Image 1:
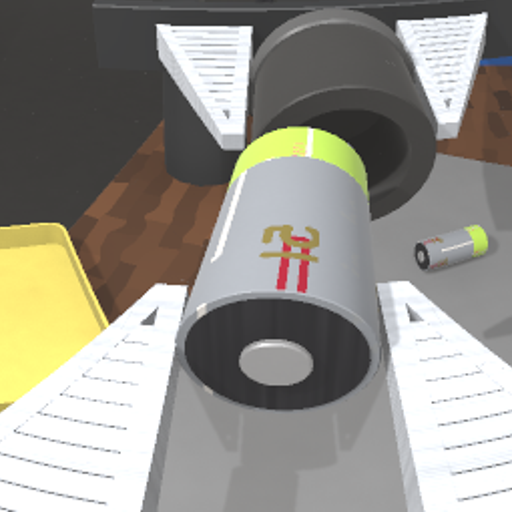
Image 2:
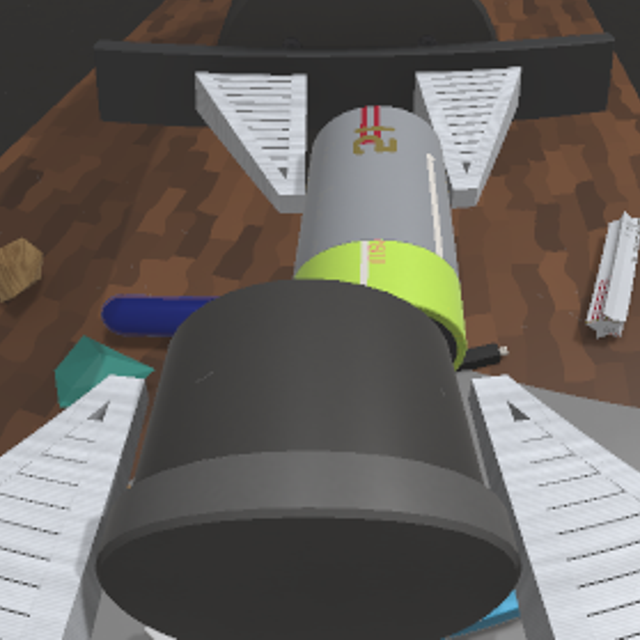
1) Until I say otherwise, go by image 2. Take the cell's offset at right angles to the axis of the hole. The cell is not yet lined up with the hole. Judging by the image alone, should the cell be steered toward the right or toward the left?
Toward the left
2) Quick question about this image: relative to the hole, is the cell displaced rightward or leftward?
It's displaced rightward.
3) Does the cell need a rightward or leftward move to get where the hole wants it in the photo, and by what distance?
Leftward, 9.1 mm
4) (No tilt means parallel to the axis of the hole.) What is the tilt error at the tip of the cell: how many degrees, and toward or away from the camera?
8° away from the camera
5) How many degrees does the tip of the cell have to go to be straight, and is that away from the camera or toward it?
8°, toward the camera
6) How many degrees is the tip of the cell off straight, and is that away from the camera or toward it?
8°, away from the camera
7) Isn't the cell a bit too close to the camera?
No
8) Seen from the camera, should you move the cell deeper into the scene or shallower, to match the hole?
Shallower
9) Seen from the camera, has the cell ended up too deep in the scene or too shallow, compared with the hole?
Too deep
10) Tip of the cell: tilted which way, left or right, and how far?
6° to the left
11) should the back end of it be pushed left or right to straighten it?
left
